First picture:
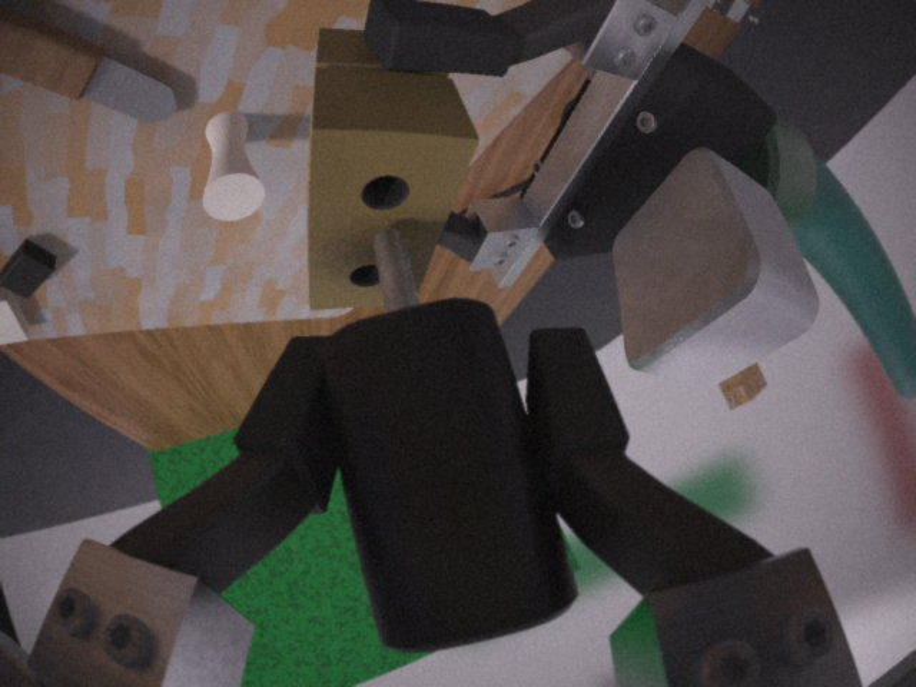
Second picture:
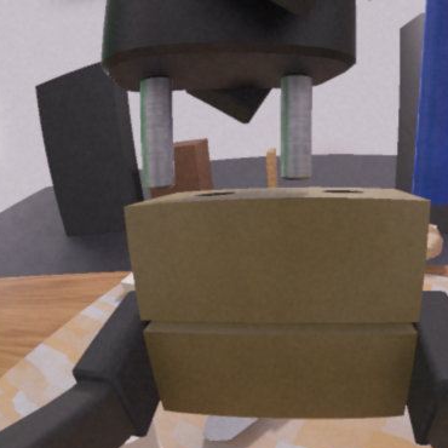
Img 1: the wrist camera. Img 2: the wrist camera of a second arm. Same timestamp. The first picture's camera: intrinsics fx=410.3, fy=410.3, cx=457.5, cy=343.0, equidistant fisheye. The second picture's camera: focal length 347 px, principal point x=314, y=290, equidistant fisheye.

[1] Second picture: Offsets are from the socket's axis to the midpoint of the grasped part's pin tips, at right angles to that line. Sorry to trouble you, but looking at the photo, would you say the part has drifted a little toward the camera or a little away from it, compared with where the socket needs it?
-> toward
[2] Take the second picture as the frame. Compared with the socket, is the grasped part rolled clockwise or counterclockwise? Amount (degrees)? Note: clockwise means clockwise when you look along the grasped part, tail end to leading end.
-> 19.4 deg counterclockwise
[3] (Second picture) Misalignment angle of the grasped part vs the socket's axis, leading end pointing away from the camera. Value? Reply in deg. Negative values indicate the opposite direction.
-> 1.5
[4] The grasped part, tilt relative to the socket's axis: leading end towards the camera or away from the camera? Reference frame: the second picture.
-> Away
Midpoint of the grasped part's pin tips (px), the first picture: x=398, y=272
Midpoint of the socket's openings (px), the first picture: x=375, y=239
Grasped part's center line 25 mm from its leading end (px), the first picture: x=432, y=422
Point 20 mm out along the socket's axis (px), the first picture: x=395, y=362
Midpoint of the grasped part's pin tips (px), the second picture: x=228, y=182
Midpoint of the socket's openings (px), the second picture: x=277, y=191
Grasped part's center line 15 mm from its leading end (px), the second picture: x=227, y=75
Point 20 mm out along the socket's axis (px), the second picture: x=277, y=59
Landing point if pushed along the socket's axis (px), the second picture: x=229, y=195
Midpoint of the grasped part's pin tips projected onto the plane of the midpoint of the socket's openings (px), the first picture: x=396, y=263
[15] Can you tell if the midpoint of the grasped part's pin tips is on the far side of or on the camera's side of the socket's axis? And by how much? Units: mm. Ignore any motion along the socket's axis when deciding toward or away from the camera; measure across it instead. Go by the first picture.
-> 7 mm to the far side
